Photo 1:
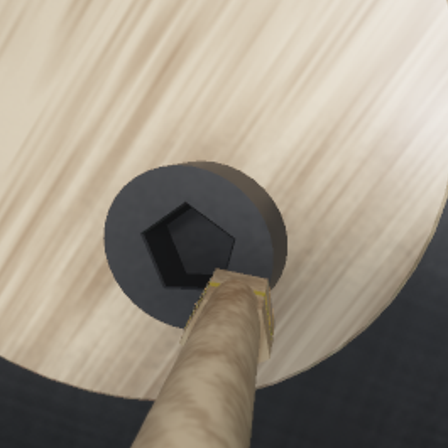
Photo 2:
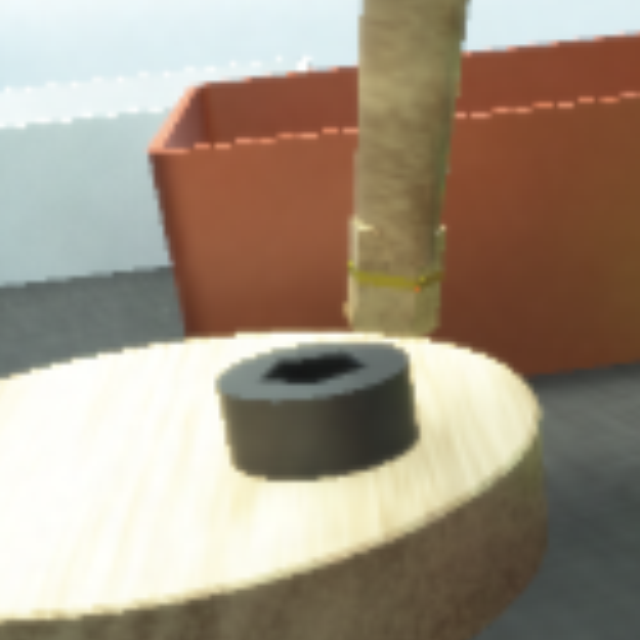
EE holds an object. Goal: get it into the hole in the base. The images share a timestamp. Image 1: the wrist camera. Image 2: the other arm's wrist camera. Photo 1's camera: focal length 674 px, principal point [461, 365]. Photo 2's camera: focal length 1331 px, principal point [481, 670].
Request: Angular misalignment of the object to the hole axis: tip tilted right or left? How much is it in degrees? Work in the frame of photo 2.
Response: left, 11.7°
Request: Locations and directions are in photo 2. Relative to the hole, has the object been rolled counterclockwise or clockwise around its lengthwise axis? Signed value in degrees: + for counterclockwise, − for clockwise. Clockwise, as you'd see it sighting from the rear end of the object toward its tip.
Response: +23.3
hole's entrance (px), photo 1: [189, 251]
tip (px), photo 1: [237, 303]
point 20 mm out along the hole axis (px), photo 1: [132, 281]
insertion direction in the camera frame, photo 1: [-0.03, -0.34, 0.94]
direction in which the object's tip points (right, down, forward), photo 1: [-0.18, -0.46, 0.87]
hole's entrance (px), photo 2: [312, 368]
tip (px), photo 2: [388, 327]
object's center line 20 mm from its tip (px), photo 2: [401, 159]
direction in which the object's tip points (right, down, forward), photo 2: [-0.11, 0.87, 0.48]
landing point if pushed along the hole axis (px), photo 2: [393, 359]
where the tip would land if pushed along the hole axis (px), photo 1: [244, 296]
